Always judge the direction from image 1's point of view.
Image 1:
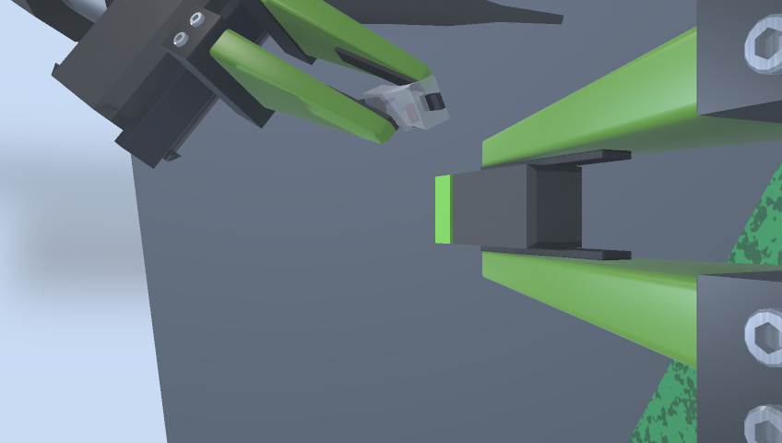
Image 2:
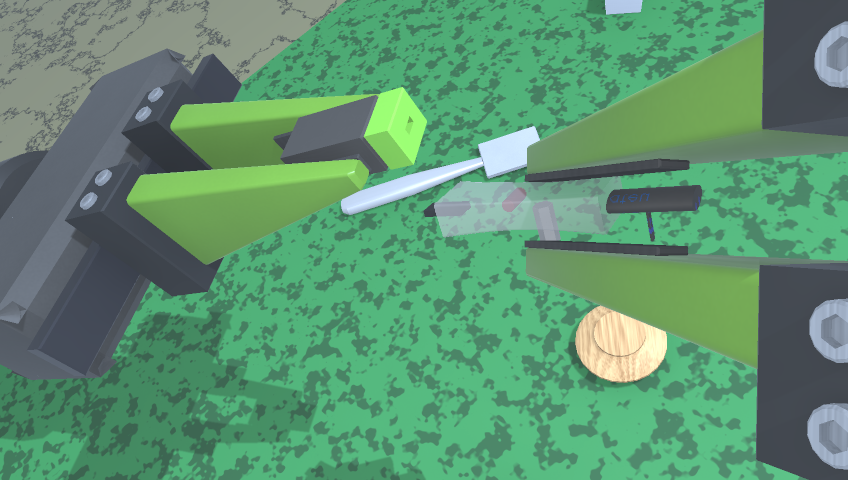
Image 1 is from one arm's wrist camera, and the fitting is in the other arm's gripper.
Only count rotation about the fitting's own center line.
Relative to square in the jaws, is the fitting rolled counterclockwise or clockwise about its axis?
clockwise
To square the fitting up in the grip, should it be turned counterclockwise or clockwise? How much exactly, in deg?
counterclockwise, 27.1 degrees
